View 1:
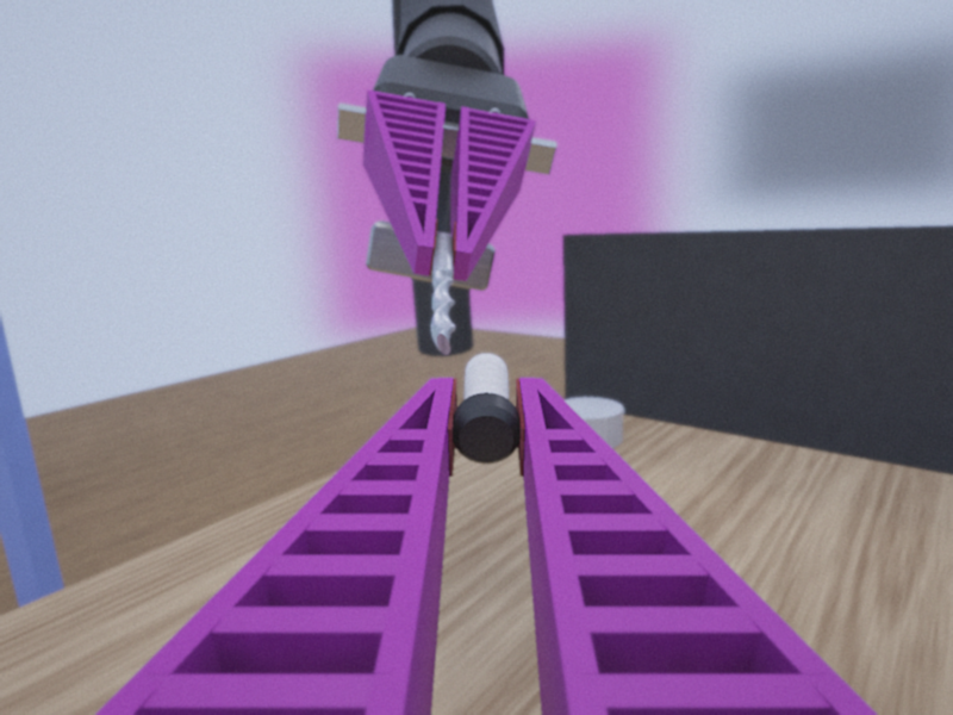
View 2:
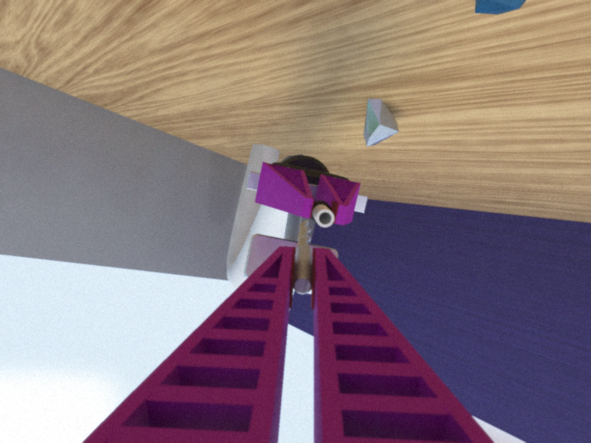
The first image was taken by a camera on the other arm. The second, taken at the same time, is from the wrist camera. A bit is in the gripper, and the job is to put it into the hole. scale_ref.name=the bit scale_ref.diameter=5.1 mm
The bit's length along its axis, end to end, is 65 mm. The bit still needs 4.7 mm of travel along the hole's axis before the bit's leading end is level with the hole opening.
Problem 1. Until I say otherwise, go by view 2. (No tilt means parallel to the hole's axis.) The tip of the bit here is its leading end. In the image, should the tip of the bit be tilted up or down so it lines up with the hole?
down
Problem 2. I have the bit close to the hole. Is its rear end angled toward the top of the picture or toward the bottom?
Bottom
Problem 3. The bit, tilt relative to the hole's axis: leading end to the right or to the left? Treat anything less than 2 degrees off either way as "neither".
Right
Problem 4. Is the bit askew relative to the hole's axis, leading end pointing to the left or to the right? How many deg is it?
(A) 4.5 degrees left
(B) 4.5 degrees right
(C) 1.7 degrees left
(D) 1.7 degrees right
B
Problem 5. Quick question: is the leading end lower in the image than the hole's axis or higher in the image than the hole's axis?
Lower
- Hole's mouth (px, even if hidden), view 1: [486, 372]
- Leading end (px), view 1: [443, 344]
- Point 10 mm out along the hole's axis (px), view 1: [486, 351]
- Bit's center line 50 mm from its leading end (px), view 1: [443, 258]
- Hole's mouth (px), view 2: [325, 218]
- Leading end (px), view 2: [305, 225]
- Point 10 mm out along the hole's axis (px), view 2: [328, 222]
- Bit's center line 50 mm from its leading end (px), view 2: [303, 265]
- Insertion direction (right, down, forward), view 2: [-0.06, -0.16, 0.98]
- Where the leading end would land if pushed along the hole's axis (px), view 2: [304, 223]
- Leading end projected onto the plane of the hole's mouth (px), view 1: [441, 354]
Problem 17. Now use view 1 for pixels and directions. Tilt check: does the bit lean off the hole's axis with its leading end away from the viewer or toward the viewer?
Away
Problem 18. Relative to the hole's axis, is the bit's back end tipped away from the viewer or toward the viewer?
Toward
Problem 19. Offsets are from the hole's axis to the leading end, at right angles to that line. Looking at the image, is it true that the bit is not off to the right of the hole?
Yes
